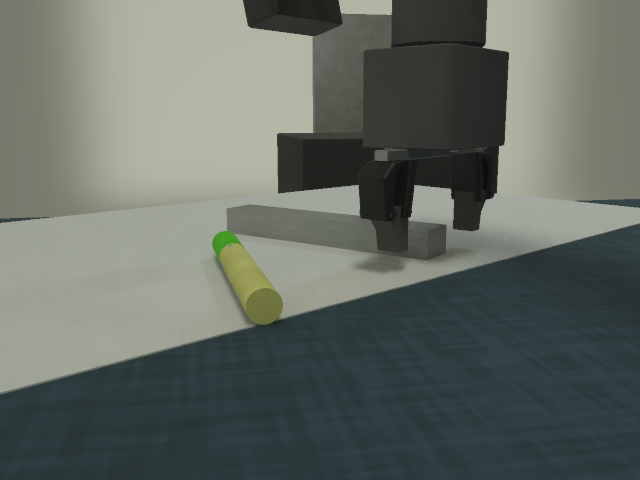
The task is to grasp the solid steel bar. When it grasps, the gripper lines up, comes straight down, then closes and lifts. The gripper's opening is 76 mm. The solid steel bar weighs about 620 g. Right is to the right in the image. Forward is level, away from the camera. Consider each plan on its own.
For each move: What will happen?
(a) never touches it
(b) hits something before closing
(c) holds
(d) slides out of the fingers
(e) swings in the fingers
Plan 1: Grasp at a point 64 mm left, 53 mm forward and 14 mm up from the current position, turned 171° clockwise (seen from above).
a
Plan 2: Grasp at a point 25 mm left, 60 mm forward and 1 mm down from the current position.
b
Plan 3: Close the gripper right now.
e
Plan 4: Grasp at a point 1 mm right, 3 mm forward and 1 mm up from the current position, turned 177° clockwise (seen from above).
e
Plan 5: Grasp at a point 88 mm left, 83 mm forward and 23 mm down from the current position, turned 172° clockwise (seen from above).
b
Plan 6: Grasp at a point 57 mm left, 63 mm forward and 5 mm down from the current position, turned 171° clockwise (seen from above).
c
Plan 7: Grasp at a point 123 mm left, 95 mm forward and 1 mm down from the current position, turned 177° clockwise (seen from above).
e
